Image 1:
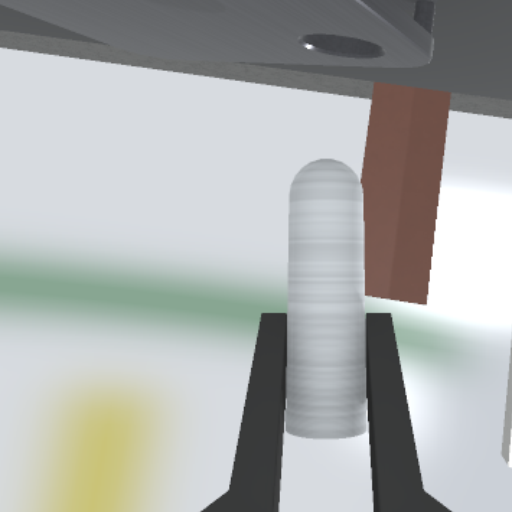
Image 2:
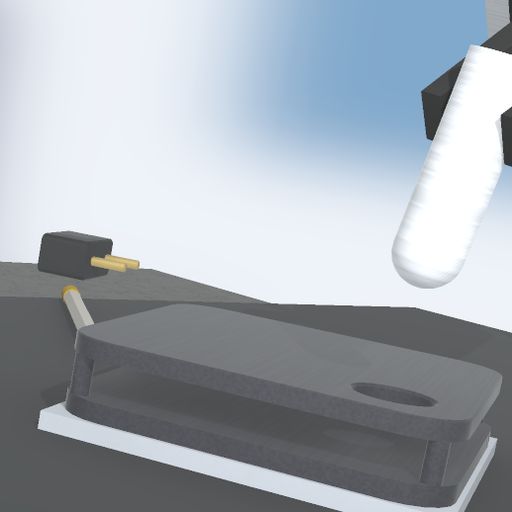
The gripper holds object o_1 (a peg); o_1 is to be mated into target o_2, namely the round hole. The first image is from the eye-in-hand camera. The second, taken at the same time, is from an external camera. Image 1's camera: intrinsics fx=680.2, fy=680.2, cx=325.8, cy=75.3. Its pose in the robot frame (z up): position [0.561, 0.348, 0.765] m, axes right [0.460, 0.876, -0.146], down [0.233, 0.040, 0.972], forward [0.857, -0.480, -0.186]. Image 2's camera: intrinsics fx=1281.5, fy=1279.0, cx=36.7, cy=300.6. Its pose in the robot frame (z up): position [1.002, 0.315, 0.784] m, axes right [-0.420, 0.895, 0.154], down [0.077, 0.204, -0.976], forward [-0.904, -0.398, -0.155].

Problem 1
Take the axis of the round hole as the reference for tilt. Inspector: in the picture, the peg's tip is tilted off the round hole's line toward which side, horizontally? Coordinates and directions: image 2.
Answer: Left

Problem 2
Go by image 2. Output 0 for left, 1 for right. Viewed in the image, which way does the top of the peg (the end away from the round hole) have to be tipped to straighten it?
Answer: 0

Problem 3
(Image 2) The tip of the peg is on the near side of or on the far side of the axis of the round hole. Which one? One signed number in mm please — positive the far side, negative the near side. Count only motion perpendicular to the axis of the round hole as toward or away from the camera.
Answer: -0.6

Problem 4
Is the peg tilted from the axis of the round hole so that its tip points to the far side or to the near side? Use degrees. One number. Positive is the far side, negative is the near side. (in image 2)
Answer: +0.7
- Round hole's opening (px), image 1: [341, 46]
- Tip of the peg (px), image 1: [326, 159]
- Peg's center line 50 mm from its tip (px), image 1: [326, 403]
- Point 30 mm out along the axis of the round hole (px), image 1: [322, 176]
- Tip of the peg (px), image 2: [415, 285]
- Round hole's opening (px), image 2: [393, 394]
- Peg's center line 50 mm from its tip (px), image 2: [498, 77]
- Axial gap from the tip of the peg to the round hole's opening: 26.1 mm
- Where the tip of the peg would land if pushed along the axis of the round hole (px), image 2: [393, 394]
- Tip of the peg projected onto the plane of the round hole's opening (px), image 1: [342, 47]
